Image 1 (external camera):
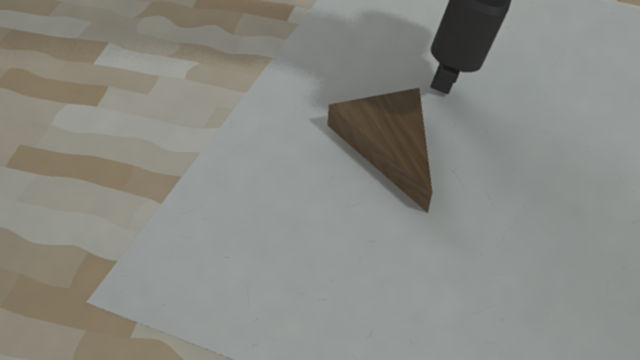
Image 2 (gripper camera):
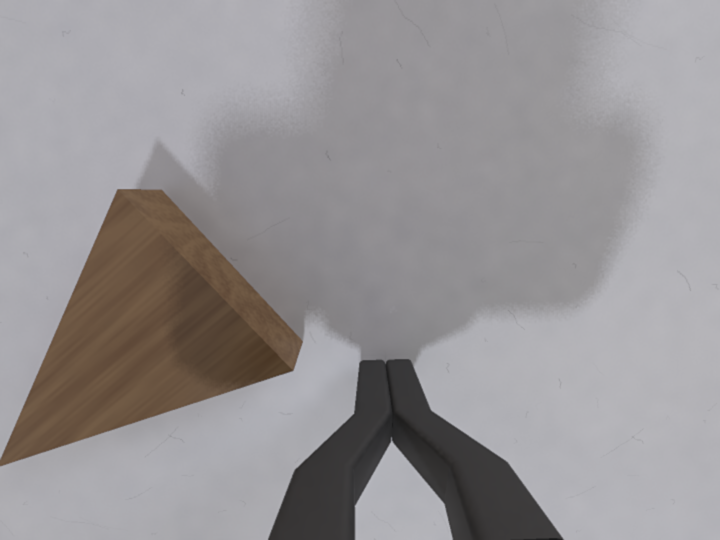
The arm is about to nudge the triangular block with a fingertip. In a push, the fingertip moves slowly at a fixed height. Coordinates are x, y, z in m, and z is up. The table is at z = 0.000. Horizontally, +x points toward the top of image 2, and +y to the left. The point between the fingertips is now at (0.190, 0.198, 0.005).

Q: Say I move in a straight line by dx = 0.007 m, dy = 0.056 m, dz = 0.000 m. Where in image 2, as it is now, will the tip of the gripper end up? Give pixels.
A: (219, 360)

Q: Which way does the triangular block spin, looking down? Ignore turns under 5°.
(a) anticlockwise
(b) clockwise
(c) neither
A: a
